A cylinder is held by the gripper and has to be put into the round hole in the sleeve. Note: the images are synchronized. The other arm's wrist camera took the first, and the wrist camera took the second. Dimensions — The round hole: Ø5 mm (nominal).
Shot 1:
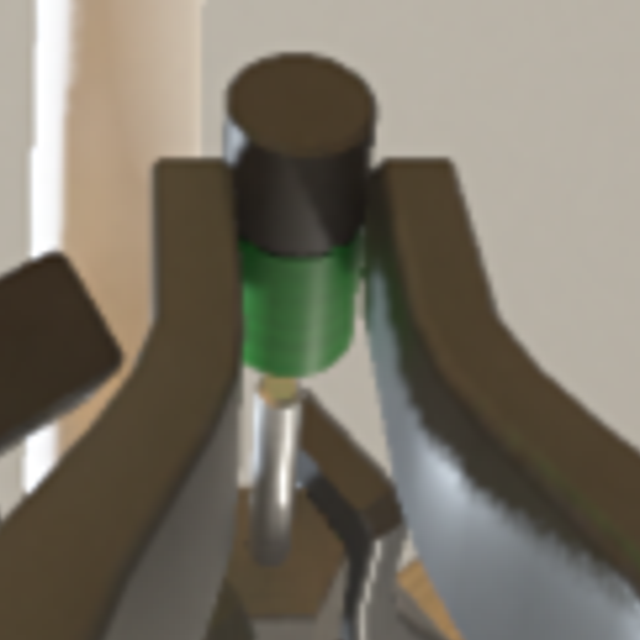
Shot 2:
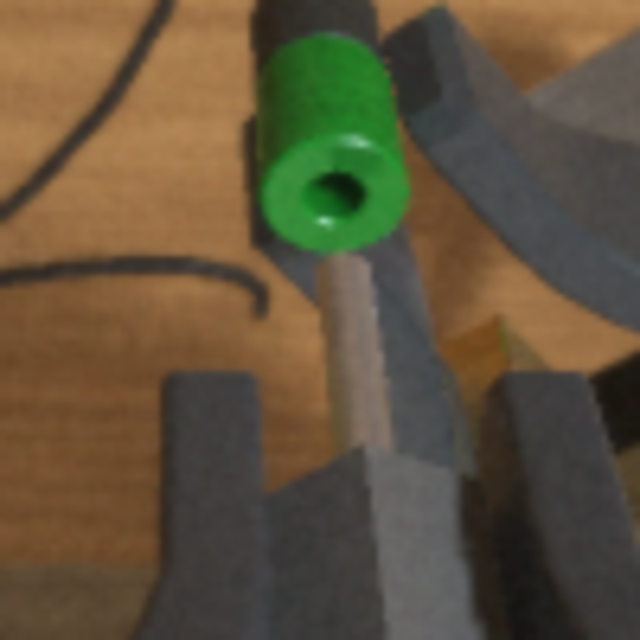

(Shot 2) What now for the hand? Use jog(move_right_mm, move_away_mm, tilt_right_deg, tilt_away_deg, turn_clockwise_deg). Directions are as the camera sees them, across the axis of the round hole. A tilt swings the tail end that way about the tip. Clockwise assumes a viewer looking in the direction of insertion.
jog(0.0, 0.0, 0, 0, 0)
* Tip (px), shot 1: (280, 385)
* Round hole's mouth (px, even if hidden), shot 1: (284, 323)
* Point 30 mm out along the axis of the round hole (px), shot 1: (270, 525)
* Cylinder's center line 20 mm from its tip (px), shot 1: (270, 516)
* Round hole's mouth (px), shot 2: (334, 198)
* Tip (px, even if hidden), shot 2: (342, 268)
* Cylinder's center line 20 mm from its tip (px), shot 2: (366, 466)
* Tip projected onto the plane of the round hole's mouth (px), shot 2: (334, 198)
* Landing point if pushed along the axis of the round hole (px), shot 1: (284, 323)
